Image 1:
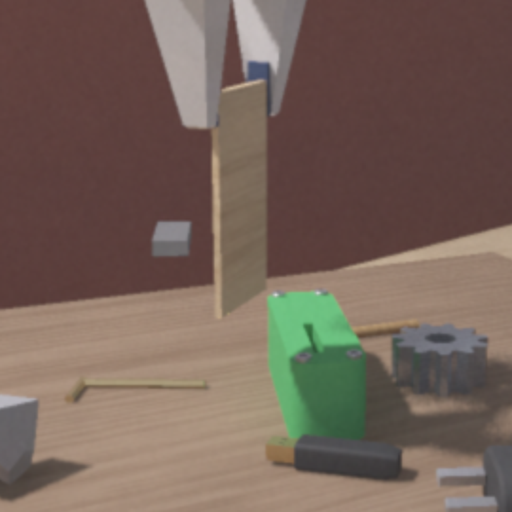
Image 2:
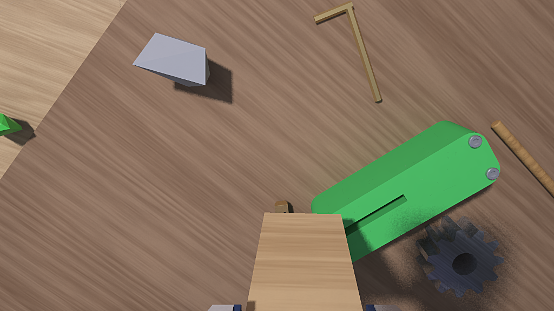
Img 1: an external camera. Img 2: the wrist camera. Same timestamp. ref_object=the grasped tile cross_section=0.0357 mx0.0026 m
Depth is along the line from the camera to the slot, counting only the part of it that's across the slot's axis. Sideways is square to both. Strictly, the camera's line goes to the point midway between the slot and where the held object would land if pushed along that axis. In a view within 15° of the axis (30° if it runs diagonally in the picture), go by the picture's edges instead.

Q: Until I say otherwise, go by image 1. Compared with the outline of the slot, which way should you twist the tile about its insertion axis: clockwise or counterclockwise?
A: Twist it counterclockwise.

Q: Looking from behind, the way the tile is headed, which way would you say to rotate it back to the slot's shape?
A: Counterclockwise.

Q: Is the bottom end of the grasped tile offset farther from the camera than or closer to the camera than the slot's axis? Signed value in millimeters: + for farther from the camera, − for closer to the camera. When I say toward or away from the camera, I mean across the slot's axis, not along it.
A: -31

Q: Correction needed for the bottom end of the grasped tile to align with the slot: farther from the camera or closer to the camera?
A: farther

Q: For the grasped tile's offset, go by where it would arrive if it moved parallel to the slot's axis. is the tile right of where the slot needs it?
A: no

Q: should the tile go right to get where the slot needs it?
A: yes

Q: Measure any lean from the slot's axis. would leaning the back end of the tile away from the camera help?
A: yes

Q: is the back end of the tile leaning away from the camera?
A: no
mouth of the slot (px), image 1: (313, 337)
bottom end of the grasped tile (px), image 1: (242, 303)
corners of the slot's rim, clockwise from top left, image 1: (302, 323), (312, 323), (325, 351), (314, 352)
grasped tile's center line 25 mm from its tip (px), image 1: (241, 241)
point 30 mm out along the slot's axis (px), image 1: (313, 269)
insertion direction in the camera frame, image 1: [-0.03, 0.97, 0.26]
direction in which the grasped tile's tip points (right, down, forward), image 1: [-0.05, 0.95, 0.32]
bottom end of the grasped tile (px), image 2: (302, 215)
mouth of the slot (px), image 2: (374, 215)
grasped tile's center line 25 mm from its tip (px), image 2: (302, 243)
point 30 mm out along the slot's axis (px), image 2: (390, 242)
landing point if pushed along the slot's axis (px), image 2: (299, 195)
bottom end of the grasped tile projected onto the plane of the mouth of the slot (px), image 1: (243, 364)

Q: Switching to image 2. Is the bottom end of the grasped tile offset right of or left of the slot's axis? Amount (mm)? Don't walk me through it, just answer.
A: 34 mm left

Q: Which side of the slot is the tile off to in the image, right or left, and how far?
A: Left, 34 mm
